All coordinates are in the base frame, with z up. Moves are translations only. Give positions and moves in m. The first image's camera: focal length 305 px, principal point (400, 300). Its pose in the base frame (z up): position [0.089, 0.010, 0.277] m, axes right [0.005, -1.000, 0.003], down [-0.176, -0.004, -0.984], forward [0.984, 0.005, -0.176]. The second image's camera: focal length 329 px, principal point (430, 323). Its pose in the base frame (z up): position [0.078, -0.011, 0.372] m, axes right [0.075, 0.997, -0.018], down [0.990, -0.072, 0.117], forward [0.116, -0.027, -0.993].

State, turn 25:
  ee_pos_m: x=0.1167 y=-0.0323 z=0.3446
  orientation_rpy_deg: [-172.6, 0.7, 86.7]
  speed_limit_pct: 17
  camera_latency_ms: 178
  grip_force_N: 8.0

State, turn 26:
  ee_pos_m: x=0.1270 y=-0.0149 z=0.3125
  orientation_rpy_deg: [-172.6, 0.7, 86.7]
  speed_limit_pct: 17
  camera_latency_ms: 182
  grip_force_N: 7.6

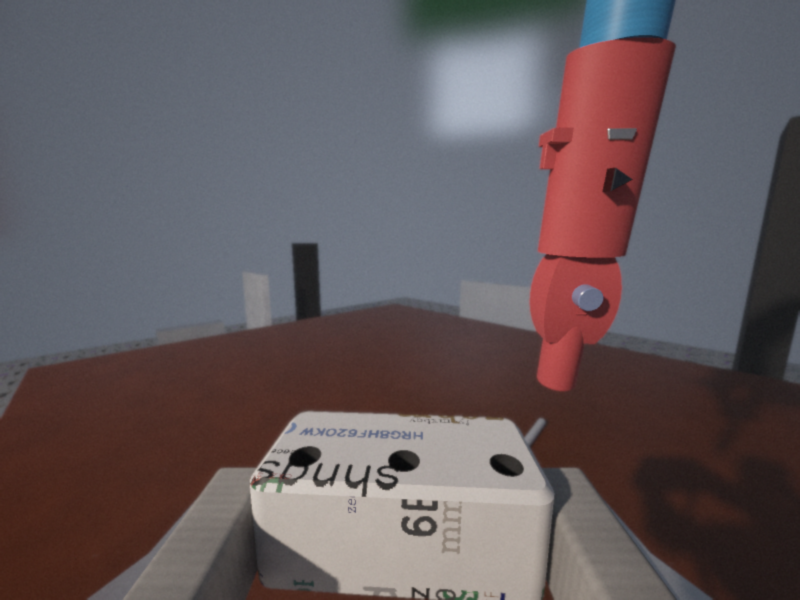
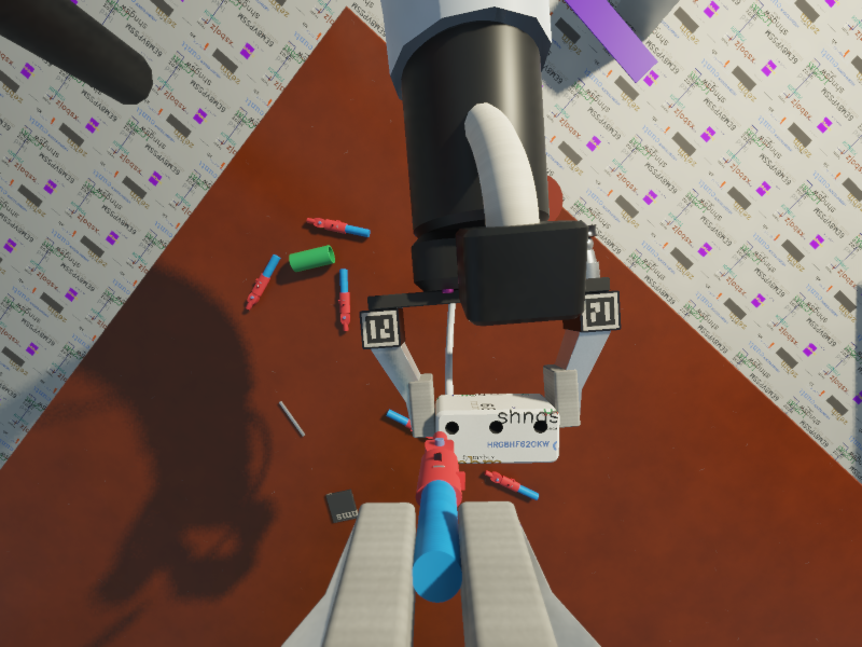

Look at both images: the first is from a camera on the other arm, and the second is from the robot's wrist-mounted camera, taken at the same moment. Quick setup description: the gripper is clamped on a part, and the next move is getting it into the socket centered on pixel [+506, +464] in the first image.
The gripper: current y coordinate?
-0.0149 m

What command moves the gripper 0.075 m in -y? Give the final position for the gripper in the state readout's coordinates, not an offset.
x=0.1270 y=-0.0899 z=0.3125

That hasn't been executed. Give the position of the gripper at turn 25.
x=0.1167 y=-0.0323 z=0.3446
